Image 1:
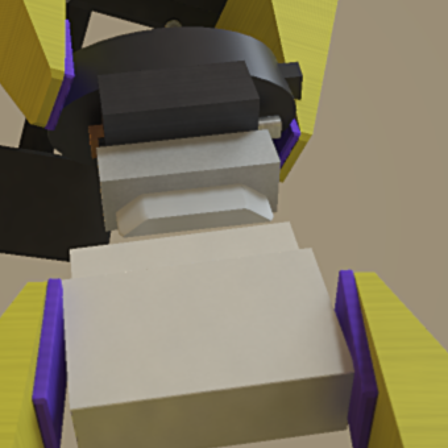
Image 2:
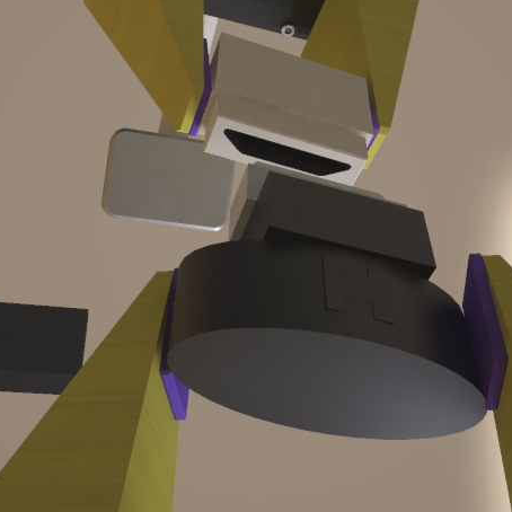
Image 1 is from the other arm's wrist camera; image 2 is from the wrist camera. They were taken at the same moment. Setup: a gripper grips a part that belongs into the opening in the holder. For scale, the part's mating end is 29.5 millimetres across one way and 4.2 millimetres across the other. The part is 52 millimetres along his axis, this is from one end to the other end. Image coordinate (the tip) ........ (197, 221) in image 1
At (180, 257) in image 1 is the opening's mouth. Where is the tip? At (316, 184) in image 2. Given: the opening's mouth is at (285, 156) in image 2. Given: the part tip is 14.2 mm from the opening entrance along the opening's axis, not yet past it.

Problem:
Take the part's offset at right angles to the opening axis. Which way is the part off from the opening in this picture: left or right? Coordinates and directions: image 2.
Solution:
right

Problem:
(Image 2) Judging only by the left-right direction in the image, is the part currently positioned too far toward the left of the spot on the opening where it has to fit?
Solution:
No

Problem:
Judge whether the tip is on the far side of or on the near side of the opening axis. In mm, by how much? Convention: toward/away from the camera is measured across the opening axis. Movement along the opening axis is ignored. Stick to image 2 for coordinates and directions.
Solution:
3.3 mm to the near side

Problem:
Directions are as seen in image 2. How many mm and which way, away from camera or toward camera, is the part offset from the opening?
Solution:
3.3 mm toward the camera.

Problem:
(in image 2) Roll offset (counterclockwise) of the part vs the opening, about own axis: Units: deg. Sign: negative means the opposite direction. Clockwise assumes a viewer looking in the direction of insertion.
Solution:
1

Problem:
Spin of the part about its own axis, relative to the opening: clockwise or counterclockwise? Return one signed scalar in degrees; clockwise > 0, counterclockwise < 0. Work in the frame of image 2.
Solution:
-1

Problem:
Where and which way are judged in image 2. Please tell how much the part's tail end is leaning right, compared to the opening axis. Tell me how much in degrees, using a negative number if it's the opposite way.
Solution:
1

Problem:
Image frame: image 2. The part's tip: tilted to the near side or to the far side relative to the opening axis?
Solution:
far side

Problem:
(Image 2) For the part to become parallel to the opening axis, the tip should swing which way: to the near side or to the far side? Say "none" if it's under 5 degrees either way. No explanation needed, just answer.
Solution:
none

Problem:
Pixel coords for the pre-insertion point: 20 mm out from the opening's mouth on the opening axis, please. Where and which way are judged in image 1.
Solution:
(165, 182)

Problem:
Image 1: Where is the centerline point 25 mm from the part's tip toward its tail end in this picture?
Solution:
(178, 144)

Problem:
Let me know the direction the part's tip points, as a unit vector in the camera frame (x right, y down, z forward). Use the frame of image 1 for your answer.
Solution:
[0.10, 0.64, -0.76]

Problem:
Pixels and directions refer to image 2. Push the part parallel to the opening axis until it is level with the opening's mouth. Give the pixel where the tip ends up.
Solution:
(314, 143)

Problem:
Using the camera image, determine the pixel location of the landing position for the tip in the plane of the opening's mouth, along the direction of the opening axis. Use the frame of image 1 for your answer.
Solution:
(210, 276)

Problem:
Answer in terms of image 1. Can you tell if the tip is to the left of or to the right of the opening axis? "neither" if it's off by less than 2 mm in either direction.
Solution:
right

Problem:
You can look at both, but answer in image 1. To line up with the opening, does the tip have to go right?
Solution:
no

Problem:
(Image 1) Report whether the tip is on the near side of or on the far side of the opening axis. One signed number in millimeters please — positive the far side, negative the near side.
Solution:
6.2

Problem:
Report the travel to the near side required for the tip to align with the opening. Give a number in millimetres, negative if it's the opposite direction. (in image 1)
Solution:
6.2
